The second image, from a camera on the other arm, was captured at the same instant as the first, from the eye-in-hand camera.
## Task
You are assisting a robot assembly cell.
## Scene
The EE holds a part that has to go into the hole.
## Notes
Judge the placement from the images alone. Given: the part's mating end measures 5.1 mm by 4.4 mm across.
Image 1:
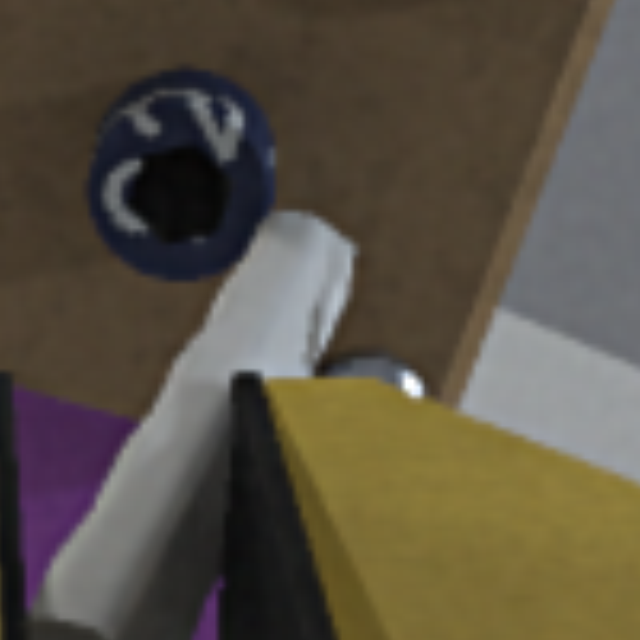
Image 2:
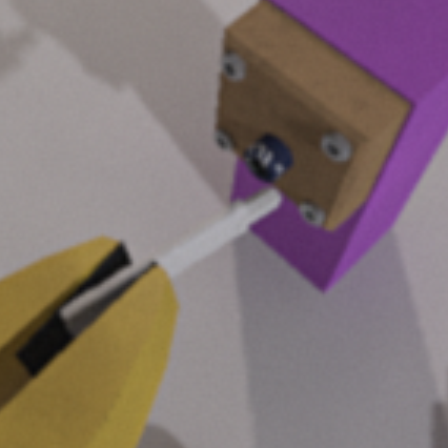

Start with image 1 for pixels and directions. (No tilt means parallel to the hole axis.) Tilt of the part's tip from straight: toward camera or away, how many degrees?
Away, 2°
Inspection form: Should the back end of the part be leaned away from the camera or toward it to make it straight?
The back end should be leaned 2° away from the camera.
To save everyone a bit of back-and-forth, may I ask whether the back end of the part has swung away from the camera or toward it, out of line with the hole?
Toward
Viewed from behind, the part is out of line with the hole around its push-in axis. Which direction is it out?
Counterclockwise
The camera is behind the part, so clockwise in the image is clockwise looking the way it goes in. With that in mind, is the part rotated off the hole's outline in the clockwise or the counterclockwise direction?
It's rotated off in the counterclockwise direction.
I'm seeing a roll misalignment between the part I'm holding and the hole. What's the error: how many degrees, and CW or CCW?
10° CCW
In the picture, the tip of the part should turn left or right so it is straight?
left
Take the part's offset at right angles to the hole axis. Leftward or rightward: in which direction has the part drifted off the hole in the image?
Rightward
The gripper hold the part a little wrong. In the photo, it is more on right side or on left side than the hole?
Right side
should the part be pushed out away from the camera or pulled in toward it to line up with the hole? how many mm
pulled in toward the camera, 2.6 mm
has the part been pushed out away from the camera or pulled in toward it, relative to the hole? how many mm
pushed out away from the camera, 2.6 mm
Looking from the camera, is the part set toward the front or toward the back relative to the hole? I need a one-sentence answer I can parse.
It is set toward the back.
